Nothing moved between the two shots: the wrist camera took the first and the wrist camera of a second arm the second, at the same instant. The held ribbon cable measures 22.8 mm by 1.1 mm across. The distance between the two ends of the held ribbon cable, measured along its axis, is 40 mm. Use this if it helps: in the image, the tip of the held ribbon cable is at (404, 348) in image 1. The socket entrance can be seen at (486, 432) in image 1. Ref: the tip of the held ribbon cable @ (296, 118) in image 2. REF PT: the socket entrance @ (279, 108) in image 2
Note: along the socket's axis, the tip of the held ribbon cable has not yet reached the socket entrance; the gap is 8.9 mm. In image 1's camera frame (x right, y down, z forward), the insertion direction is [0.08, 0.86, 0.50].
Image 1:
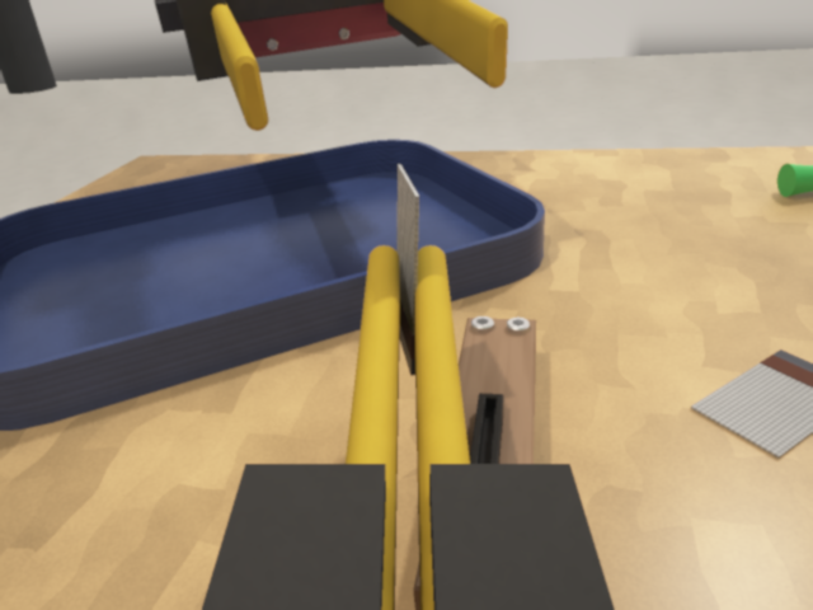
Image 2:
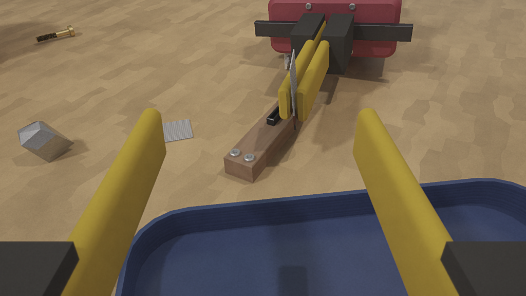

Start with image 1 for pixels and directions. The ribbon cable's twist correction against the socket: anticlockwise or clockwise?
The twist correction is clockwise.
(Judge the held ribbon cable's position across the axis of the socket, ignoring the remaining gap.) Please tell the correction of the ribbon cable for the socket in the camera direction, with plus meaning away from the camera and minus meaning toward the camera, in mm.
-20.2 mm
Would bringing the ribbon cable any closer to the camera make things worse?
No
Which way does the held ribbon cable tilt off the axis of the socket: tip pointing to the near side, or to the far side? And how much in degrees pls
near side, 3°
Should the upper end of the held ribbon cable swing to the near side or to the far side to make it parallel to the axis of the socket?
near side
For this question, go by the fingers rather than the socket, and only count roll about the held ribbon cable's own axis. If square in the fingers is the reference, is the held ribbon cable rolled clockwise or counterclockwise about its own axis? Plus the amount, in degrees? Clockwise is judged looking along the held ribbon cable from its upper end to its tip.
counterclockwise, 9°
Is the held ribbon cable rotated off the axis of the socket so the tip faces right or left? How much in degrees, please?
left, 5°
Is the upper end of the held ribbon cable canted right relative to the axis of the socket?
yes
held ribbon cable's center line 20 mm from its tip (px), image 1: (406, 269)
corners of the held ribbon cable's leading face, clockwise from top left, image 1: (395, 324), (399, 324), (415, 375), (410, 375)
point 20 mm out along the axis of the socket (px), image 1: (485, 354)
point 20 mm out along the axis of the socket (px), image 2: (279, 82)
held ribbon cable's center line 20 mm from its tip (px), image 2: (294, 90)
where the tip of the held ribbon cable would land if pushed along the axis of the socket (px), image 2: (296, 130)
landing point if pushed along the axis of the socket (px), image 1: (407, 379)
